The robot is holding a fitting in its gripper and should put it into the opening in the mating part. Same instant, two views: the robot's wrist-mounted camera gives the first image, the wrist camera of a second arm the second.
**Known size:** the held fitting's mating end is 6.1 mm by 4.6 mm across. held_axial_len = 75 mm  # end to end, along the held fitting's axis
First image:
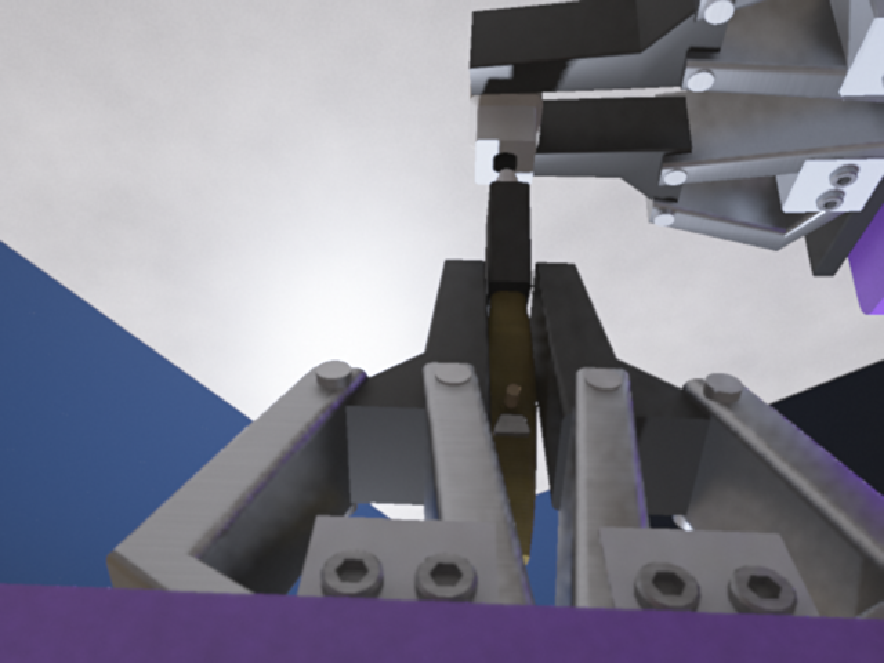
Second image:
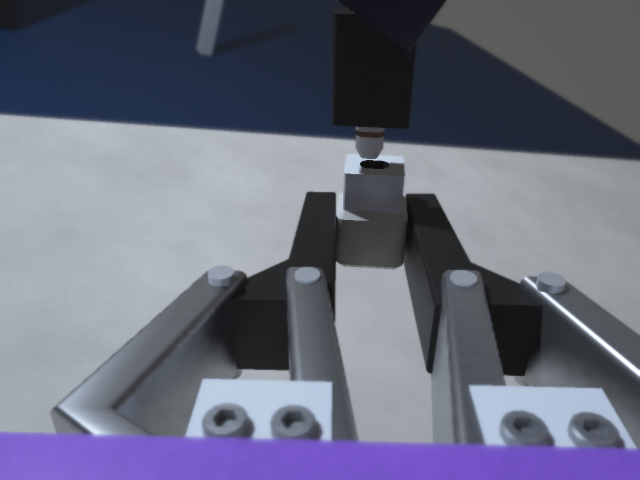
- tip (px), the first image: (506, 175)
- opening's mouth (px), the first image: (504, 163)
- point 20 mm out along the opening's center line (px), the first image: (504, 246)
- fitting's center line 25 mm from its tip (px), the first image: (507, 282)
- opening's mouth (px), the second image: (374, 164)
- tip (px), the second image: (368, 156)
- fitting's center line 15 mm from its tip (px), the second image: (372, 88)
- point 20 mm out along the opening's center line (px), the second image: (379, 73)
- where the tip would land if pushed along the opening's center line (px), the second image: (368, 165)
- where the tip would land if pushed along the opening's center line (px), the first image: (506, 167)
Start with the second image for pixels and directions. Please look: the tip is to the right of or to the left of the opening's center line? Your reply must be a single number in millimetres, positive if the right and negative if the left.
-1.4
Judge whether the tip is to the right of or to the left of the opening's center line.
left
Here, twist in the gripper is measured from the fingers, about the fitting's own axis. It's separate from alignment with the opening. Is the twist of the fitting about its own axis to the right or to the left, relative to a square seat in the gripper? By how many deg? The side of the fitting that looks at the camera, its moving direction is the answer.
0°
